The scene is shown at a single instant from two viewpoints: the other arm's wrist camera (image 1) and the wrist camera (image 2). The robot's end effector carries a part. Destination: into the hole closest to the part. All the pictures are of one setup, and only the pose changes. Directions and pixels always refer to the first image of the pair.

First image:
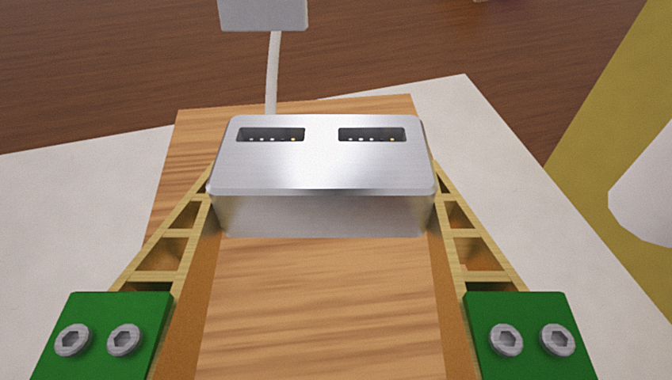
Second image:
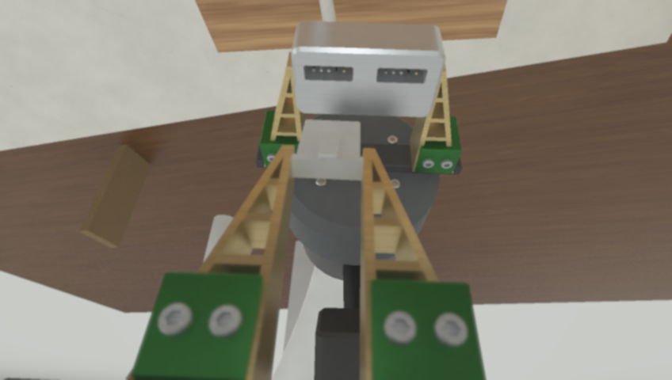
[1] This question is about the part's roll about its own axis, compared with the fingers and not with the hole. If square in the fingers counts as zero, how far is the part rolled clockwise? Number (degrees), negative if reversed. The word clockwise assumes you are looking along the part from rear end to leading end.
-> 0
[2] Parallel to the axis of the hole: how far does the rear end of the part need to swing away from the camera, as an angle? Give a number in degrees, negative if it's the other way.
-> -17
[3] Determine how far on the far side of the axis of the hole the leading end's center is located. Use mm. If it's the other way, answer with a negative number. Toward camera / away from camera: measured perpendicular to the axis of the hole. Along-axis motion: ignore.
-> -0.6
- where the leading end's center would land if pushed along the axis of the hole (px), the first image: (281, 134)

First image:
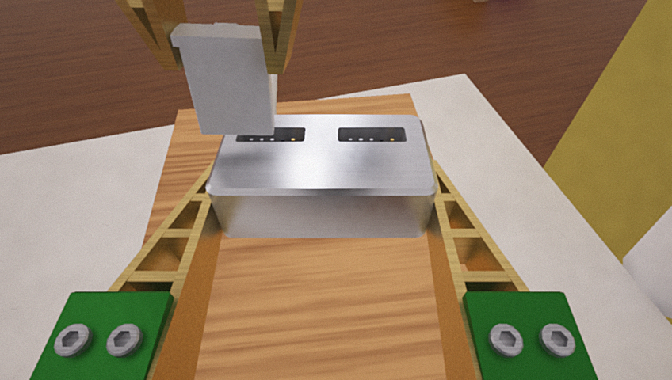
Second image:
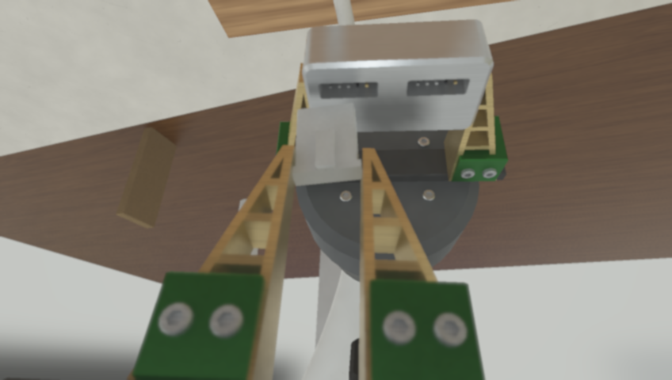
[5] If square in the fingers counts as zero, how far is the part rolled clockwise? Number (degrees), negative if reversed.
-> -8
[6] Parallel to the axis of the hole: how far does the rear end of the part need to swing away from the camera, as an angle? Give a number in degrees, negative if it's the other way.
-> -1
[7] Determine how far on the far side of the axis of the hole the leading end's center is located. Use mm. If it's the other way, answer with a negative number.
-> -1.6
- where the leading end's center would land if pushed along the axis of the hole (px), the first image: (242, 143)

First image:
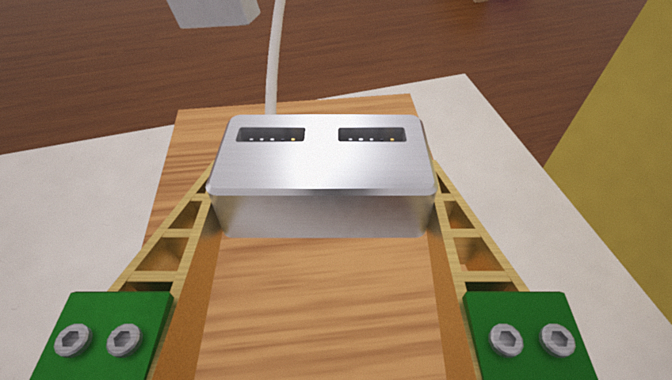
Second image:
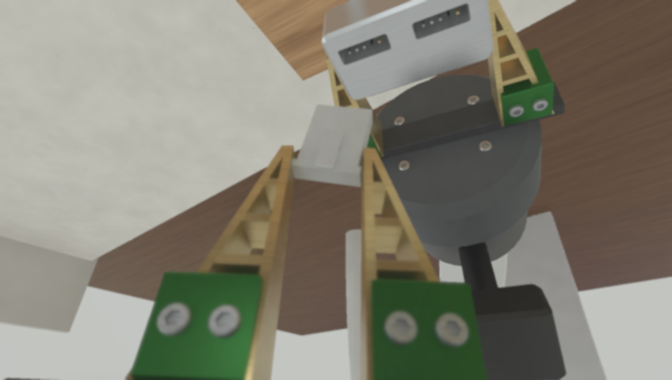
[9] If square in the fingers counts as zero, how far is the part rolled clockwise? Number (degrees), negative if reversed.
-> -6
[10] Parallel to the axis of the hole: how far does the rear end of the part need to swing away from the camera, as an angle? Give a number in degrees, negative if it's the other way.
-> -4
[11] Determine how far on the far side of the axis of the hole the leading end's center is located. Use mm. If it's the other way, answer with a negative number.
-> +1.7
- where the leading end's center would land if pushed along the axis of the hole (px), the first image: (247, 134)
